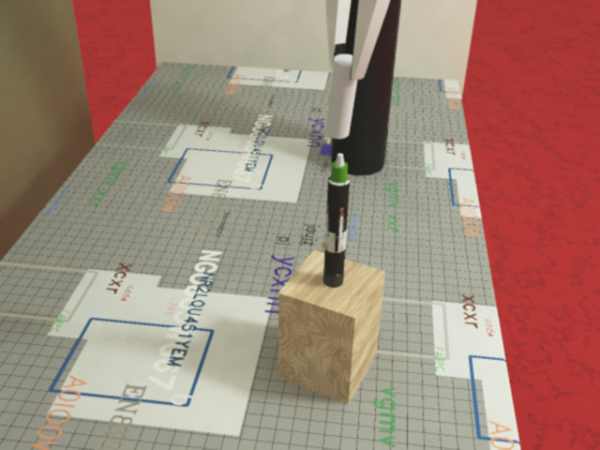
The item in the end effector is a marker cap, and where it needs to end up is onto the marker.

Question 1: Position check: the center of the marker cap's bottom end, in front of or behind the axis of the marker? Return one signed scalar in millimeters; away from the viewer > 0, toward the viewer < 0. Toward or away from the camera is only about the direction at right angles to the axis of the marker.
2.2
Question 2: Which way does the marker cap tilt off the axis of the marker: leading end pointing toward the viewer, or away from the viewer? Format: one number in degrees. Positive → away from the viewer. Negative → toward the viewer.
5.6
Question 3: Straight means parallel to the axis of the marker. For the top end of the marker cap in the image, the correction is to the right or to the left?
left
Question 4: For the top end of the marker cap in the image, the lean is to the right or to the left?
right
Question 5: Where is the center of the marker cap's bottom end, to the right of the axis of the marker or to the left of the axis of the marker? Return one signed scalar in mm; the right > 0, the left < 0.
-3.4
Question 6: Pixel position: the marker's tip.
(340, 154)
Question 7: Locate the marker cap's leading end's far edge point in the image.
(337, 126)
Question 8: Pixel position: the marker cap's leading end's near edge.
(336, 138)
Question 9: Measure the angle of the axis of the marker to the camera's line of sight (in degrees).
62.4°
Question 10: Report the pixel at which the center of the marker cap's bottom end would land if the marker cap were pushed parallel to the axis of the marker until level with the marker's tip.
(335, 153)
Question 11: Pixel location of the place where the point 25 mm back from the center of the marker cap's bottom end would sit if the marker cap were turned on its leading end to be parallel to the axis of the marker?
(338, 98)
